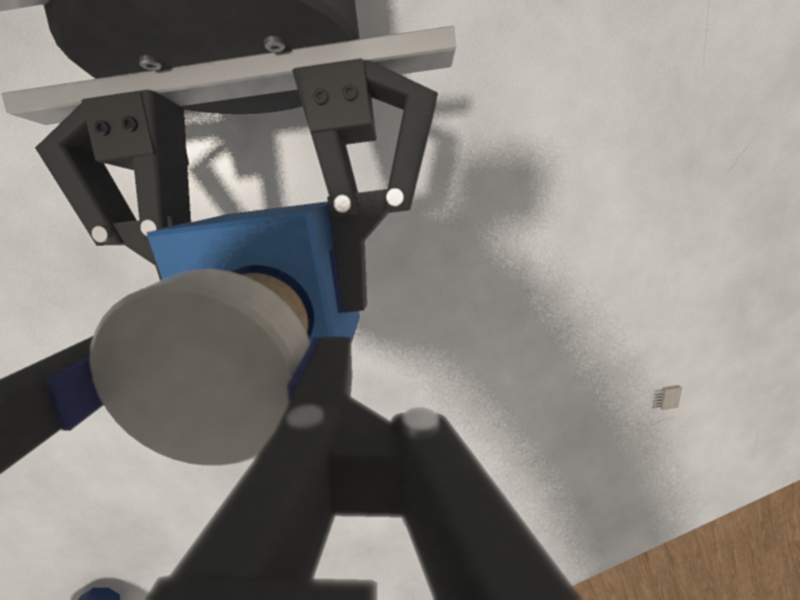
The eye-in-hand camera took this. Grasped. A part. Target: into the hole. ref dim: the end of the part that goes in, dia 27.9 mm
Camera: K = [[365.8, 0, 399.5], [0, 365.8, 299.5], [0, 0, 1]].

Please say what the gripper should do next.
It's lined up and straight, so push it straight in.
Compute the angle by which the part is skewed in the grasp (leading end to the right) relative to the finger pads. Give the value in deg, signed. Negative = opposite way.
0
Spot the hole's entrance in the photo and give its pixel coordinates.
(263, 314)
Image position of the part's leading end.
(259, 319)
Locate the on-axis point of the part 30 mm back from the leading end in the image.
(201, 378)
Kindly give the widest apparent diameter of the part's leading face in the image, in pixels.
99 px
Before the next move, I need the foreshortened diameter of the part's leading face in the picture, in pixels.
85 px
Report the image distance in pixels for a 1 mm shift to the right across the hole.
3.6
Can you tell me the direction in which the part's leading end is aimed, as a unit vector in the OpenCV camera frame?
[0.01, -0.32, 0.95]
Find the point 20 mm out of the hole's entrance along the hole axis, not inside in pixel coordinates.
(231, 346)
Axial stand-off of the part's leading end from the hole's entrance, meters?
0.0032 m
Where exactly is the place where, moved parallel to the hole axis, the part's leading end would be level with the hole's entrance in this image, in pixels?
(264, 315)
